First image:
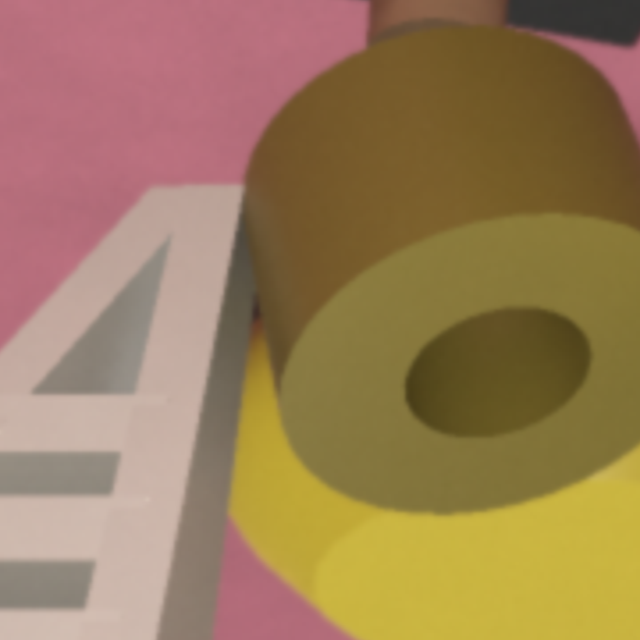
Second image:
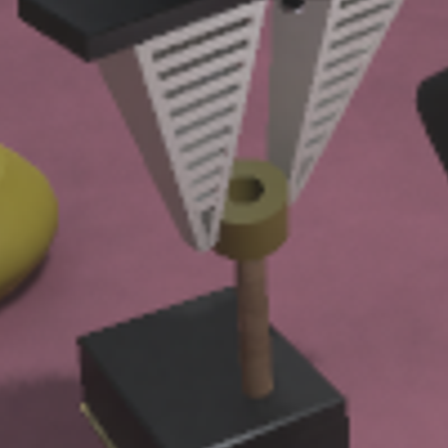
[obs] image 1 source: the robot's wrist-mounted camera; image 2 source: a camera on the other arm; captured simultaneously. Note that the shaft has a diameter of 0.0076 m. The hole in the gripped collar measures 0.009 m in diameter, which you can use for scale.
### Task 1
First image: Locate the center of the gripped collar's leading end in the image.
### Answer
(439, 178)

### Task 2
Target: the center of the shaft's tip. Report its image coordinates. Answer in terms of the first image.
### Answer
(436, 58)

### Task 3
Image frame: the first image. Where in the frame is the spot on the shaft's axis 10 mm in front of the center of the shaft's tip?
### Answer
(428, 219)

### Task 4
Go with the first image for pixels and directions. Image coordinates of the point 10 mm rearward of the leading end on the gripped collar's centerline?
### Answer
(481, 317)

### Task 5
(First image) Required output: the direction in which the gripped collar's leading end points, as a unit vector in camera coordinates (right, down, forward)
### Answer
[-0.25, -0.64, 0.72]

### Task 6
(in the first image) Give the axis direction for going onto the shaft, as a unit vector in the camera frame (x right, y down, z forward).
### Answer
[0.00, -0.84, 0.54]

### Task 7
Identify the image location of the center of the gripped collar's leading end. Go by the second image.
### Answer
(247, 228)

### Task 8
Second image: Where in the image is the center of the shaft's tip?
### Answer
(249, 255)

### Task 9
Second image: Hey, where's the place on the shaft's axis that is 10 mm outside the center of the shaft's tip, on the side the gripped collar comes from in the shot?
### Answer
(247, 218)

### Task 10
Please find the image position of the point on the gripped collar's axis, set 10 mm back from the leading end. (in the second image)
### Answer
(245, 200)

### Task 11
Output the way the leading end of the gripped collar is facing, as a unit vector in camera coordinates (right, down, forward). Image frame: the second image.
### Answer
[-0.03, 0.76, 0.64]

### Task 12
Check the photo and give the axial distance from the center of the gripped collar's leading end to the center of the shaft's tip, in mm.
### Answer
8

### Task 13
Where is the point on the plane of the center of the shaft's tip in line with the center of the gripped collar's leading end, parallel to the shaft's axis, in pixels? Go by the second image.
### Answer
(248, 256)

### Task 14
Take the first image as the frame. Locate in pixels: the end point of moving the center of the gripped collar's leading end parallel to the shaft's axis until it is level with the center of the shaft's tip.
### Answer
(444, 56)

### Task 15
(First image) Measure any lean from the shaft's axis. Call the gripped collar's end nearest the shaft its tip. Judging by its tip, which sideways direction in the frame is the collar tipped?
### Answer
Left

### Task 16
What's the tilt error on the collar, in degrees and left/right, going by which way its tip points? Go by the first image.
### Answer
13° left

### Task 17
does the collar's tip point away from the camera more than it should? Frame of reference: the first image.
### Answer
yes

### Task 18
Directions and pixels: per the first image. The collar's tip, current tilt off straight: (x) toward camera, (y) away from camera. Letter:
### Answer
y

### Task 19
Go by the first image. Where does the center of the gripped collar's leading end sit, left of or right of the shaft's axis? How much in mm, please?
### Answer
0 mm
